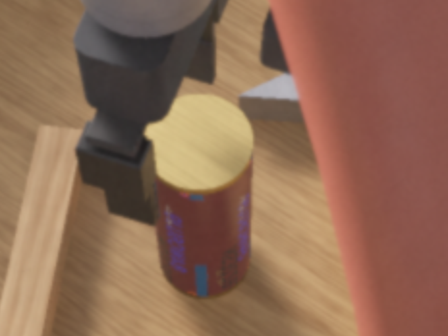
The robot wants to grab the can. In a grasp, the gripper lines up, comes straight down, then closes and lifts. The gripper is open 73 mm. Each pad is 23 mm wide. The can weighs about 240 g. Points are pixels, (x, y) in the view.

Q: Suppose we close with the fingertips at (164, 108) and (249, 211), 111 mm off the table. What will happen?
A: It's held firmly, and lifts cleanly.
